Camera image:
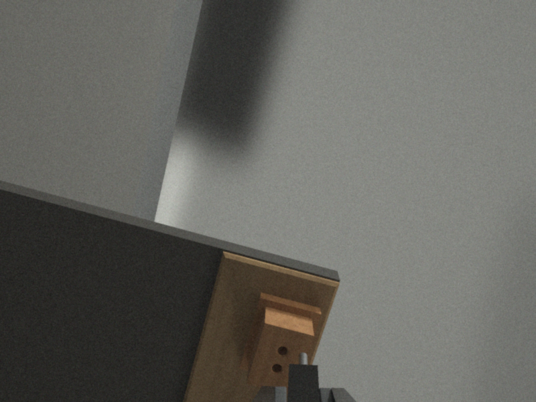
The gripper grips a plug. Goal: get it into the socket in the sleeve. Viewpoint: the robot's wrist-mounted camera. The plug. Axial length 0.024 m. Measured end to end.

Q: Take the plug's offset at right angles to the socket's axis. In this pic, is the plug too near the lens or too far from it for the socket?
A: Too near

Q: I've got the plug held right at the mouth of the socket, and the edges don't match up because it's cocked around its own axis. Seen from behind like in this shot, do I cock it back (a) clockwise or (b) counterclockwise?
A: a

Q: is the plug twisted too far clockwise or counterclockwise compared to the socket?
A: counterclockwise

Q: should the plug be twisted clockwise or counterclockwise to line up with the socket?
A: clockwise

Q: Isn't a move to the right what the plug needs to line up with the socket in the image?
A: No

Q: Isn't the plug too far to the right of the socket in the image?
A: Yes

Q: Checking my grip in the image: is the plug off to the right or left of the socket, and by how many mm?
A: Right, 5.4 mm

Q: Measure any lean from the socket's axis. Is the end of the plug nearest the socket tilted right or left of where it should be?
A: right
